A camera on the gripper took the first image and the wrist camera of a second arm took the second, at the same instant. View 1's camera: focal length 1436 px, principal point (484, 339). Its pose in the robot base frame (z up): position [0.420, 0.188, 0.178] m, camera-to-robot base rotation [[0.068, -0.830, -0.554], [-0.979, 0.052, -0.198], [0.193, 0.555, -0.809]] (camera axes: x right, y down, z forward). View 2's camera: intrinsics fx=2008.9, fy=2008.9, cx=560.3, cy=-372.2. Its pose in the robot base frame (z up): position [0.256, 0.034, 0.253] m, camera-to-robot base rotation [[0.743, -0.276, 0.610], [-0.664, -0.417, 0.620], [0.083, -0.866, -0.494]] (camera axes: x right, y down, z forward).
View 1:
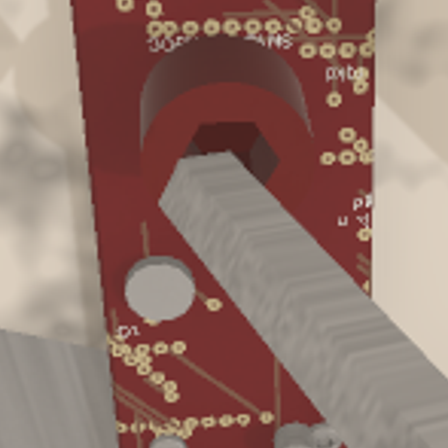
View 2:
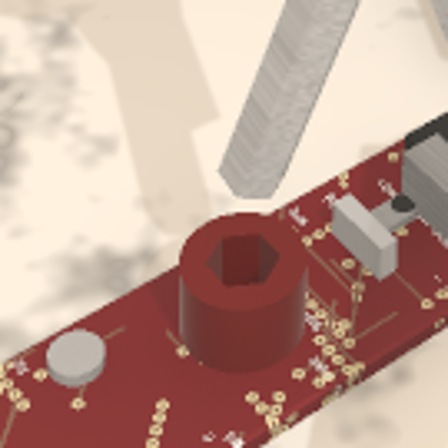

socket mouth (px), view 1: (229, 162)
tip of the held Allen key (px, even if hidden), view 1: (205, 194)
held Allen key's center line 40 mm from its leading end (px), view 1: (398, 417)
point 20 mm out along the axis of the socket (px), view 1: (241, 274)
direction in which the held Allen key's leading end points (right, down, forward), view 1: [-0.46, -0.44, 0.78]
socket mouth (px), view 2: (243, 259)
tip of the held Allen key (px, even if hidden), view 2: (250, 175)
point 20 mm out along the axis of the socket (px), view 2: (244, 142)
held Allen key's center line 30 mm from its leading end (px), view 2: (313, 24)
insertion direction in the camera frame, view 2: [-0.08, 0.87, 0.49]
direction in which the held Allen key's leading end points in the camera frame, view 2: [-0.33, 0.74, 0.58]
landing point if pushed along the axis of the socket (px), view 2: (249, 238)
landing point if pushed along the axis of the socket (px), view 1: (201, 137)
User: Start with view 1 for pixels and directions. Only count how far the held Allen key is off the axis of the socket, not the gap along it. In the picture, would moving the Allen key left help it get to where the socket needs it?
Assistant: No
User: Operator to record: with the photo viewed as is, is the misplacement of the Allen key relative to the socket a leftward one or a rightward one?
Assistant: Leftward
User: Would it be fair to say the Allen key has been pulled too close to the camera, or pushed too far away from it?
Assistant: pulled
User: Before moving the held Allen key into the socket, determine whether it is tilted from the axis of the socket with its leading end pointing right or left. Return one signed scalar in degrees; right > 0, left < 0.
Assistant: -16
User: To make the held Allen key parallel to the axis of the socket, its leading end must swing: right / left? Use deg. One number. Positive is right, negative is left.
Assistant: 16
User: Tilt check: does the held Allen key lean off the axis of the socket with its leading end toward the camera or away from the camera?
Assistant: away
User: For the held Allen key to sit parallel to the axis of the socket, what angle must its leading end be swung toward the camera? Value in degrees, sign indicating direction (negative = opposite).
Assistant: 5
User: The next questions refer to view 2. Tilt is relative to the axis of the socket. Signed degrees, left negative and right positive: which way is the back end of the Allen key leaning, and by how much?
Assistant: +14°
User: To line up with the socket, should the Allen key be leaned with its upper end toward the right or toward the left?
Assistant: Its upper end should be leaned toward the left.
